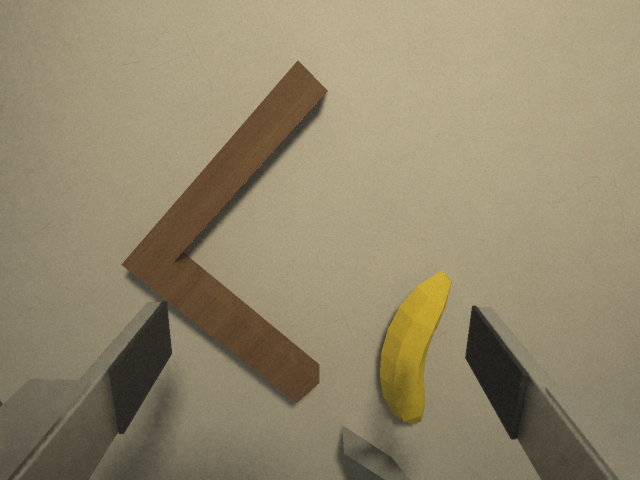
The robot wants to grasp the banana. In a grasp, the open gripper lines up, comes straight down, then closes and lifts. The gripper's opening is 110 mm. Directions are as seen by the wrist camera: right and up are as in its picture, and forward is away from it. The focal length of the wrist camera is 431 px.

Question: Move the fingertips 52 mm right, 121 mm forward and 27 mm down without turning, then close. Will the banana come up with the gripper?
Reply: Yes

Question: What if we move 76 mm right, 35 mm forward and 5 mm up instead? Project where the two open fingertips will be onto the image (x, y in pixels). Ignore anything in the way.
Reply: (366, 299) and (610, 303)

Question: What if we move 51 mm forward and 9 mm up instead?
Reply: (206, 286) and (432, 290)

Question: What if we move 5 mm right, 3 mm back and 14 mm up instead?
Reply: (182, 289) and (485, 293)

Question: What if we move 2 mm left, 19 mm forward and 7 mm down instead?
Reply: (181, 335) and (447, 339)

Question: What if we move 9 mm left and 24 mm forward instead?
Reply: (169, 316) and (428, 320)

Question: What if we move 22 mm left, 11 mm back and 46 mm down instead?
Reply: (95, 468) and (415, 473)

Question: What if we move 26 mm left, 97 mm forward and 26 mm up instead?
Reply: (182, 250) and (367, 253)

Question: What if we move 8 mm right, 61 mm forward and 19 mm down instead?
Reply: (227, 340) and (443, 344)
